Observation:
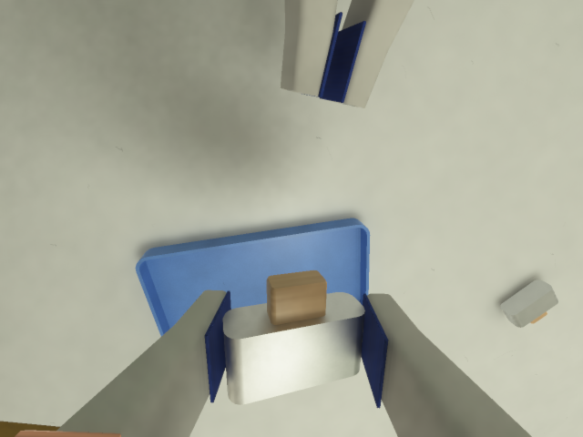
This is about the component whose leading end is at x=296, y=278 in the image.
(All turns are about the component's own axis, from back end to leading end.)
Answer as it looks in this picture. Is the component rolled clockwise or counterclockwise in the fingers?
Counterclockwise
